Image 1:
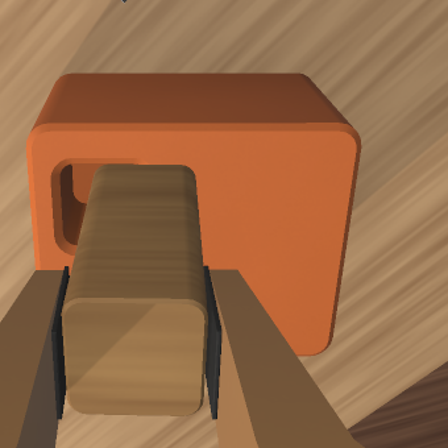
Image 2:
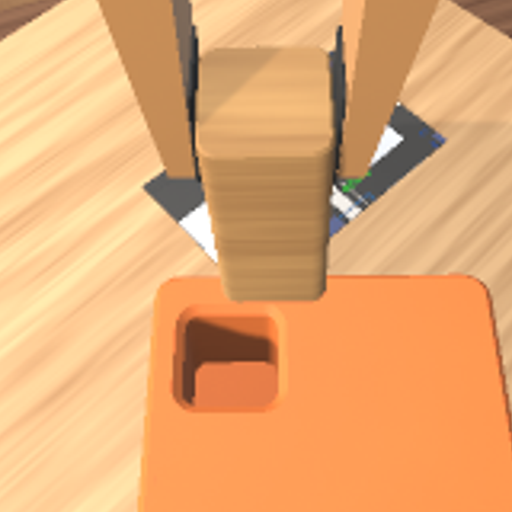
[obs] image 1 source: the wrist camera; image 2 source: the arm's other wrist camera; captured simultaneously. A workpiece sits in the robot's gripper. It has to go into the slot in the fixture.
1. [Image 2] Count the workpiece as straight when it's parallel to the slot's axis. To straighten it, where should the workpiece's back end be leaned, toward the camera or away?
It should be leaned away from the camera.
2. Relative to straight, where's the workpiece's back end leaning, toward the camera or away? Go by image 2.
It's leaning toward the camera.
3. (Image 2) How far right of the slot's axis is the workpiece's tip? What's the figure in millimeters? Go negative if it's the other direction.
10.1
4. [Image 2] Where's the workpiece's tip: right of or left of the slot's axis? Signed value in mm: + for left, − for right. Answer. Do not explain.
-10.1
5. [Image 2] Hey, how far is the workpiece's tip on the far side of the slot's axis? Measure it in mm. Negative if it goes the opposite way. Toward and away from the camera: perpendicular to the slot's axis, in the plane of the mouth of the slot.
9.1
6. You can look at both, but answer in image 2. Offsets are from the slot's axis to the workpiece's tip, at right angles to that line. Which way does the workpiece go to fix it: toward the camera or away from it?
Toward the camera, 9.1 mm.
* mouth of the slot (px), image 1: [104, 208]
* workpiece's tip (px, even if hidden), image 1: [144, 211]
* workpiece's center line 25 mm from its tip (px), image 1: [140, 271]
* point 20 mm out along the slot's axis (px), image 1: [99, 243]
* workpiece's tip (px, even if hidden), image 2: [274, 256]
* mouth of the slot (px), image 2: [230, 355]
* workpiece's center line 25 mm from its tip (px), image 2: [270, 191]
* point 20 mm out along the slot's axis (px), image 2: [225, 317]
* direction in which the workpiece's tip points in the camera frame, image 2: [0.04, 0.54, 0.84]
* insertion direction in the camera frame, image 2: [0.02, 0.57, 0.82]
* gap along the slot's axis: 26.5 mm
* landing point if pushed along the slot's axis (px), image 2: [274, 313]
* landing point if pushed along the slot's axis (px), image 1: [145, 168]
